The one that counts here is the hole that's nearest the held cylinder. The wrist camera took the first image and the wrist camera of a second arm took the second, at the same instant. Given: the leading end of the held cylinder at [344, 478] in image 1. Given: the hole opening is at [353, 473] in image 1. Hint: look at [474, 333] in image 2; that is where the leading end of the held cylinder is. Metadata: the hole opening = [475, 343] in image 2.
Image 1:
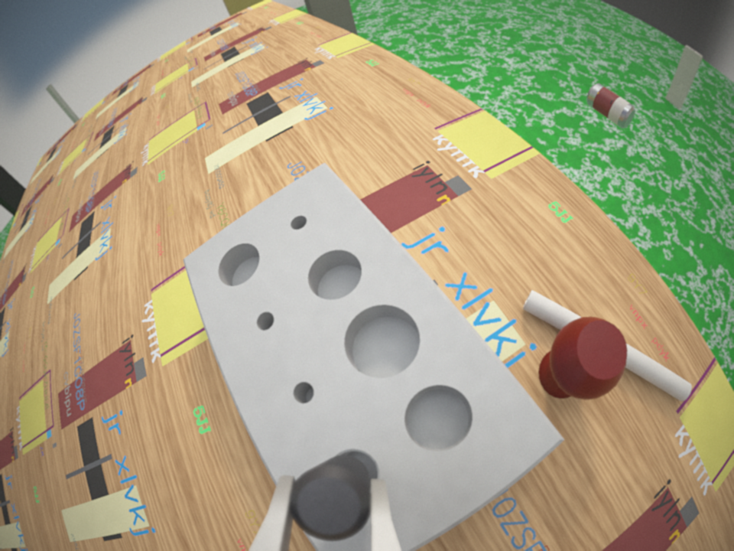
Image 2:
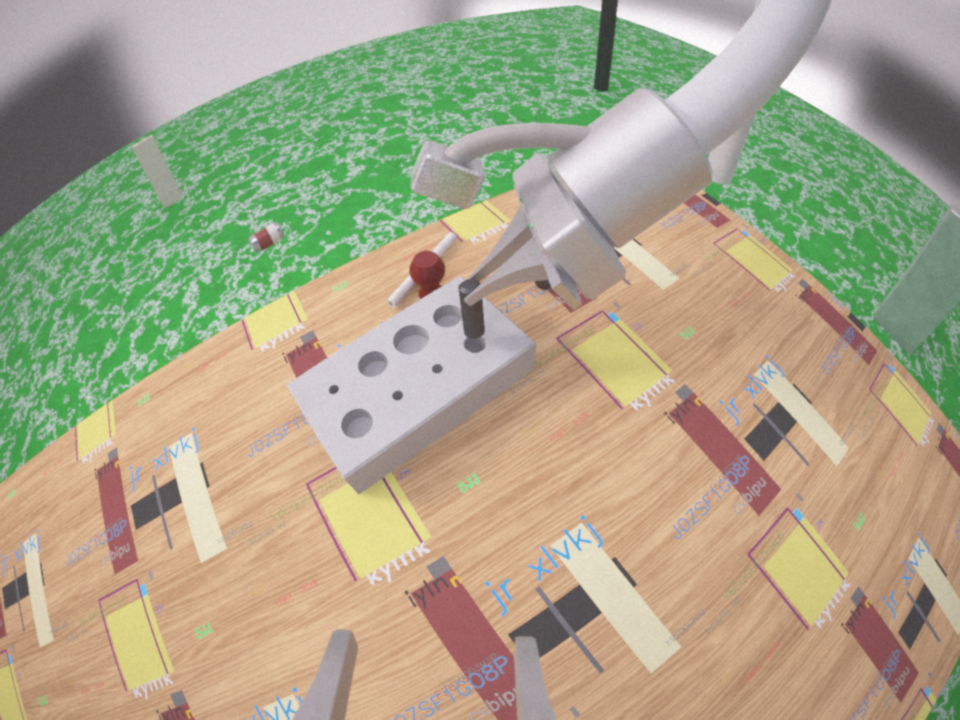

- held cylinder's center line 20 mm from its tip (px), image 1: [338, 488]
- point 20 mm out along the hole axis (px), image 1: [336, 481]
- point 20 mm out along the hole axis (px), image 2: [473, 326]
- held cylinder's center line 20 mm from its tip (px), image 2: [472, 311]
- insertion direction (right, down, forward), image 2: [0.04, 0.56, 0.83]
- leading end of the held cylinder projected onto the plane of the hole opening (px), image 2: [475, 343]
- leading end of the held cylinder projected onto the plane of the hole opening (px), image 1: [353, 474]
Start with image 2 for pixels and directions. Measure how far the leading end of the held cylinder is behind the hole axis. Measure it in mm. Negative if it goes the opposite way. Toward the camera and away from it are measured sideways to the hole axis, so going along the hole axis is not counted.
0.0
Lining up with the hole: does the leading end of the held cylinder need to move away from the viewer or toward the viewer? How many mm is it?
0.0 mm
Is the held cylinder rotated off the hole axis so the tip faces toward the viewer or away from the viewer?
toward
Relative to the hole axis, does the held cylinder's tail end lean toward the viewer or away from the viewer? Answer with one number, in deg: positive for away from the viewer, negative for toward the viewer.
11
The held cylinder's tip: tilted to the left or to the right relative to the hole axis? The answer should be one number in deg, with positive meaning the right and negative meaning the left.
1
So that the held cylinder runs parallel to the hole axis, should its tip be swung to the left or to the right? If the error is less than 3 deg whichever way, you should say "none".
none
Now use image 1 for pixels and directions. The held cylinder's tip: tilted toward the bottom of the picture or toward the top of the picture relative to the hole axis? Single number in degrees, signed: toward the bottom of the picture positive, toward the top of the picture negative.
1
